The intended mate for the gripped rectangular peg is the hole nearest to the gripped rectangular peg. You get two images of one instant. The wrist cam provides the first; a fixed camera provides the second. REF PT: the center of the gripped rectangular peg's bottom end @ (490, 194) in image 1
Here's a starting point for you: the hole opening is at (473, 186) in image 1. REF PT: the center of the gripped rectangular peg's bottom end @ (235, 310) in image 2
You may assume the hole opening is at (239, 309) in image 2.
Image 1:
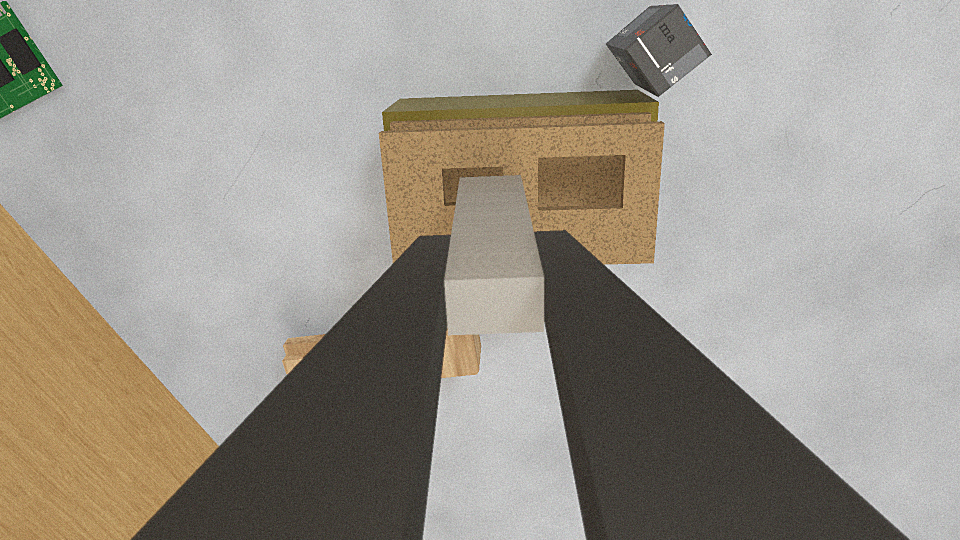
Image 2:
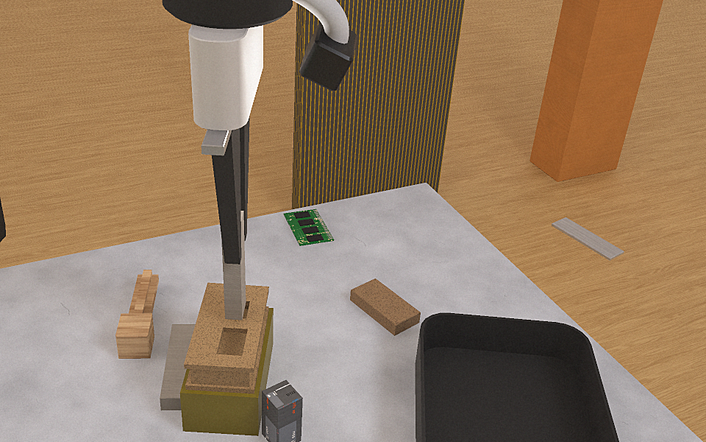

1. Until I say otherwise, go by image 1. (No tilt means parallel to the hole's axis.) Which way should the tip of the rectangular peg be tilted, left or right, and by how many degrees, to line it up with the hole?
Right, 2.3 degrees
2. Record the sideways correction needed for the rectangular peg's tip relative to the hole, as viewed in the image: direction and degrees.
Right, 2.3°
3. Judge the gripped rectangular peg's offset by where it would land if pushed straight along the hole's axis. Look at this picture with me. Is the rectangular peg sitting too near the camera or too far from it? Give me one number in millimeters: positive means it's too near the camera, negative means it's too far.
-1 mm
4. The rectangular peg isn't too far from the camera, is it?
Yes, it is.
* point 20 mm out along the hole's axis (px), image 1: (469, 204)
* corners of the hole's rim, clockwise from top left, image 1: (441, 168), (502, 166), (503, 204), (444, 205)
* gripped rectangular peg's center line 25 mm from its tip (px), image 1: (491, 219)
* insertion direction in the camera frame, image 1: [0.04, -0.40, 0.92]
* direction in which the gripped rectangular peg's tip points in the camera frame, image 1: [0.00, -0.40, 0.92]
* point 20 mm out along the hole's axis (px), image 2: (239, 287)
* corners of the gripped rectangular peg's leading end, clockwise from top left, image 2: (229, 301), (245, 302), (242, 320), (225, 319)
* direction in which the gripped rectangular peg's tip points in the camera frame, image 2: [-0.06, 0.82, 0.58]
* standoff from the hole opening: 4 mm
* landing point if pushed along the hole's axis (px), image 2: (235, 314)
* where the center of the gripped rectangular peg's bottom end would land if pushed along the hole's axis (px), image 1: (491, 191)
